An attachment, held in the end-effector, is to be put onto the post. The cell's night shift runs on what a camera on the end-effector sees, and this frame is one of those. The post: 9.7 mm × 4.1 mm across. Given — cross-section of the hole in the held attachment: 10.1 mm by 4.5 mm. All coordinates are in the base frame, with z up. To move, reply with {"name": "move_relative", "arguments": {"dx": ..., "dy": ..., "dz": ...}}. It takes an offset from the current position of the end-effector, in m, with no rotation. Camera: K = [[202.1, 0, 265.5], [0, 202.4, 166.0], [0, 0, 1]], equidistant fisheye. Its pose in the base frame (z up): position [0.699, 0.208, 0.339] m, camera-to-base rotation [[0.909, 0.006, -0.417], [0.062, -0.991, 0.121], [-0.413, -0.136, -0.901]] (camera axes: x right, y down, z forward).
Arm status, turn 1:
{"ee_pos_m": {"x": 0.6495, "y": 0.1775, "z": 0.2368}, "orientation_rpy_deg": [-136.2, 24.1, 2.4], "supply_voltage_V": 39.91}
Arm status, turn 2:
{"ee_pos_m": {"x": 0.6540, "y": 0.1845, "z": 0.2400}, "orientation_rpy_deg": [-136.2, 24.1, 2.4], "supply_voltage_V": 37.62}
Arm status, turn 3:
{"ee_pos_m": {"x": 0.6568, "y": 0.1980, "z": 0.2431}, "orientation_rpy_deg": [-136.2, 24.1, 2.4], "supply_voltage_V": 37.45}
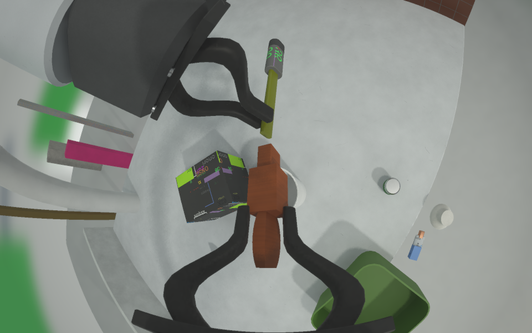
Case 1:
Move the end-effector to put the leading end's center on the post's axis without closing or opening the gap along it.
{"name": "move_relative", "arguments": {"dx": -0.0040, "dy": -0.0005, "dz": -0.0008}}

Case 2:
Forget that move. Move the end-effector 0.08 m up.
{"name": "move_relative", "arguments": {"dx": 0.0000, "dy": 0.0000, "dz": 0.0800}}
